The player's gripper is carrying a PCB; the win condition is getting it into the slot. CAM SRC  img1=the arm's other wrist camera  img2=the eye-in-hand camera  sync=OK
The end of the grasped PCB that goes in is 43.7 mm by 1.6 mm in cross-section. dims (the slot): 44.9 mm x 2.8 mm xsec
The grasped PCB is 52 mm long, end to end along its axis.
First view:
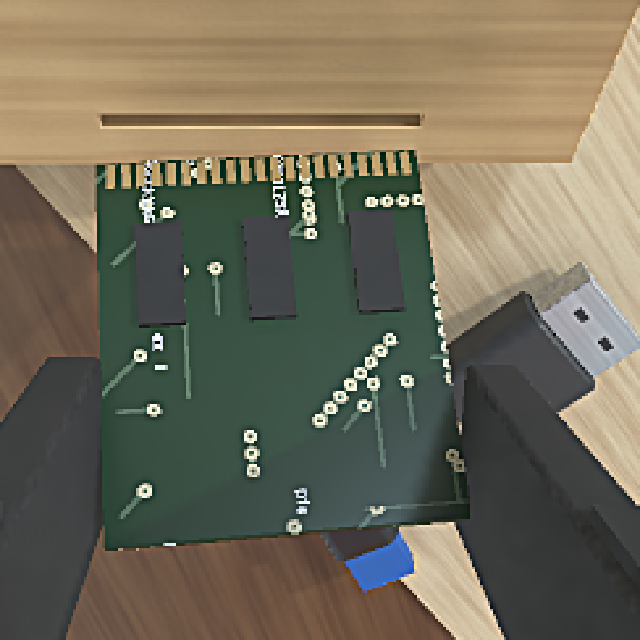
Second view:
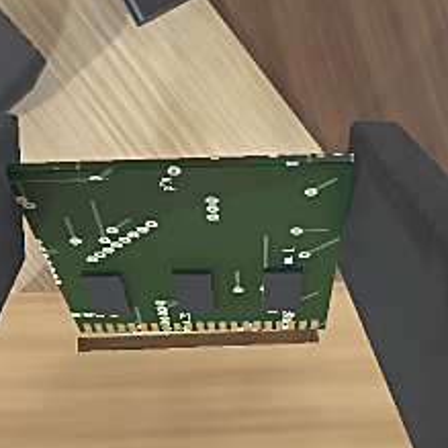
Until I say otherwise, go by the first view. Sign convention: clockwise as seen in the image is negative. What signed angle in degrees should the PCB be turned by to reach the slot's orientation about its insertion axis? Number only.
3

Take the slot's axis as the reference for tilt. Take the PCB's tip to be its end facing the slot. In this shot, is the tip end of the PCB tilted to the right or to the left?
It's tilted to the left.

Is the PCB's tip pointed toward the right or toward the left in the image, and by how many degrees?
Toward the left, 5°

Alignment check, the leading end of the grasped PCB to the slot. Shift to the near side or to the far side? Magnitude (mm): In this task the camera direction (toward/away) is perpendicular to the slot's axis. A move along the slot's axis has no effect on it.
0.1 mm to the far side

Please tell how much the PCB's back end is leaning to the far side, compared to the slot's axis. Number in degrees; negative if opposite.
0
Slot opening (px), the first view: [261, 121]
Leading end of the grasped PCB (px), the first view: [257, 158]
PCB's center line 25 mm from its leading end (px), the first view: [272, 326]
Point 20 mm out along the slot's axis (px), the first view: [259, 249]
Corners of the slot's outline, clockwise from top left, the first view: [98, 115], [422, 115], [420, 127], [101, 127]
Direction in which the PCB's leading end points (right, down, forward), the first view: [-0.10, -0.93, 0.36]
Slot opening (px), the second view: [198, 339]
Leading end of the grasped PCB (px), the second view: [201, 327]
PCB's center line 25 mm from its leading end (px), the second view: [191, 262]
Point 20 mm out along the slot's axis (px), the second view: [202, 293]
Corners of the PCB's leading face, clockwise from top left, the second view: [83, 324], [322, 320], [323, 329], [82, 333]
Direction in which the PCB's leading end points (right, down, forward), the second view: [0.07, 0.55, 0.83]
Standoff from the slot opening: 6.2 mm
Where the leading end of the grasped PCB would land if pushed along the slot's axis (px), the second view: [200, 339]
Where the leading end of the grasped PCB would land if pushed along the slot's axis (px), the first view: [258, 121]
